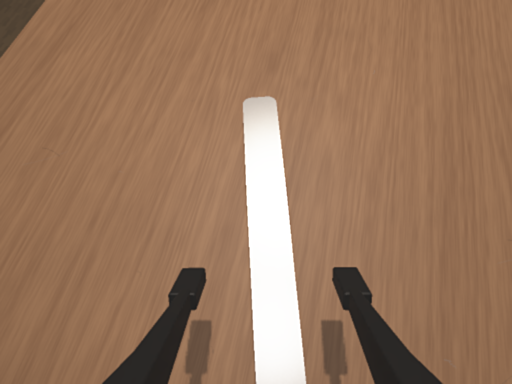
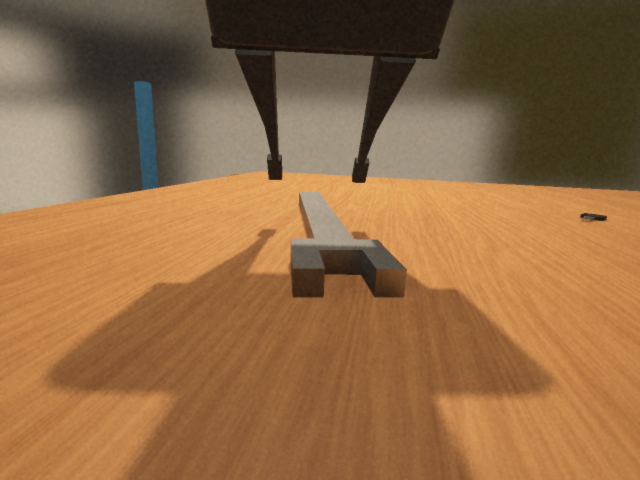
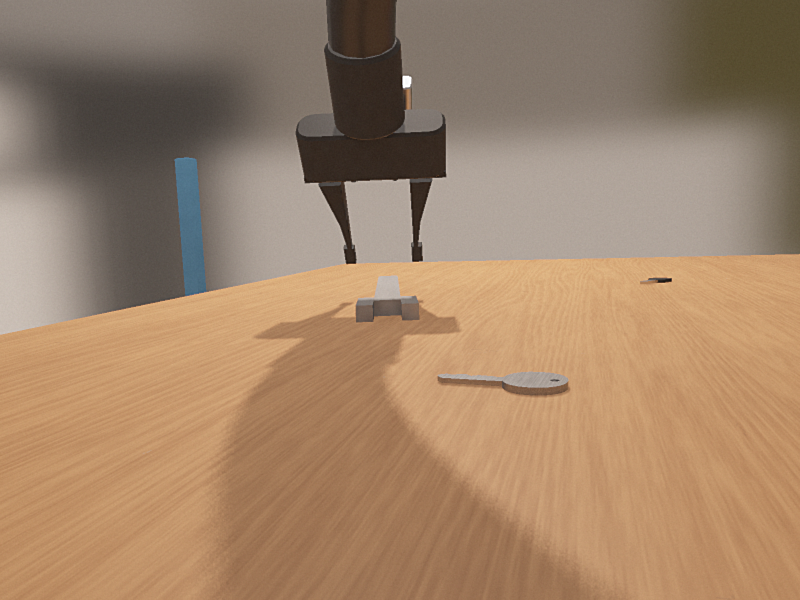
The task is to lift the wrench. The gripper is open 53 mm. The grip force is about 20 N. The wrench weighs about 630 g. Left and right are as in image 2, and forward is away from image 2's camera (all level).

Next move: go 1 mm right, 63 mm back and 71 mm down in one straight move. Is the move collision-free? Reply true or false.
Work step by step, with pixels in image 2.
Path of the gripper's tip: (317, 178) to (314, 297)
Height above the table: 37 mm to -34 mm
After 47 mm, a finger hits the table at (276, 235).
Answer: false
